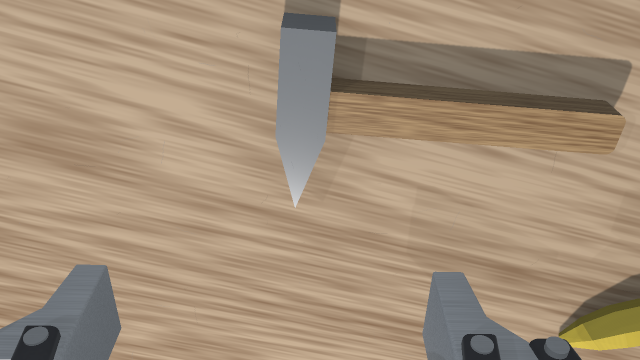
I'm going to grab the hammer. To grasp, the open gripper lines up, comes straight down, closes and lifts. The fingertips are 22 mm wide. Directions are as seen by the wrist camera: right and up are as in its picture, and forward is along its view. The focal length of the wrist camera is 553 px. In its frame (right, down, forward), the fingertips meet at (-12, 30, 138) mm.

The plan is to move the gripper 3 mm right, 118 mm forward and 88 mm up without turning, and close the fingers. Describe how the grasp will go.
It's held firmly, and lifts cleanly.
